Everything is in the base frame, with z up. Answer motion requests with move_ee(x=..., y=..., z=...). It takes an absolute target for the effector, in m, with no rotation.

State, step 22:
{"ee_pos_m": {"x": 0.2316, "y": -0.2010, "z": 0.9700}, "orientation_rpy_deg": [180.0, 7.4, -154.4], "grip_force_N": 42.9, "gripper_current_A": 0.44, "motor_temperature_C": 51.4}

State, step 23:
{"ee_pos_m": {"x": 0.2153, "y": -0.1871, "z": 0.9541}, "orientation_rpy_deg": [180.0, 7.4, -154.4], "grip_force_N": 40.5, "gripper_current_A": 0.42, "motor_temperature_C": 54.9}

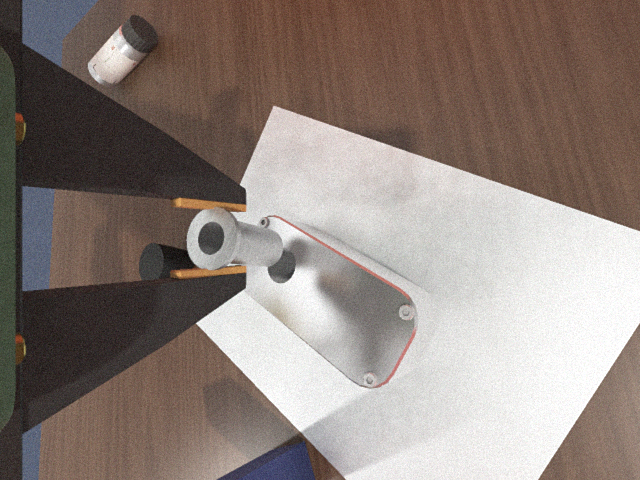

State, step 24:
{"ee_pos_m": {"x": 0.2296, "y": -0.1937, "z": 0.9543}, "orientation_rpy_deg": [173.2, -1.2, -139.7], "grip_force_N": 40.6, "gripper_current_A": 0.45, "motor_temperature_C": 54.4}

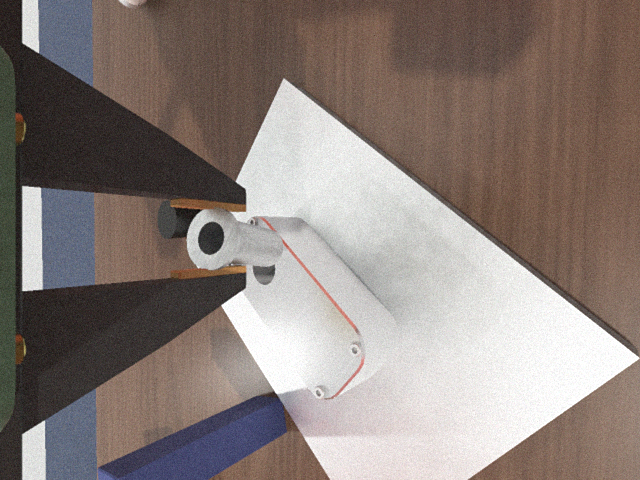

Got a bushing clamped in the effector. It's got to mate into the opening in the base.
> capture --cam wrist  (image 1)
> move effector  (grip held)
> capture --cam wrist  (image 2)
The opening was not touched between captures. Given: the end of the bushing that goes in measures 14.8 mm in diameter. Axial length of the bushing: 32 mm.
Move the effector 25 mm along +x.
move_ee(x=0.2546, y=-0.1937, z=0.9543)
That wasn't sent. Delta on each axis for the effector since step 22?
{"x": -0.0020, "y": 0.0073, "z": -0.0157}
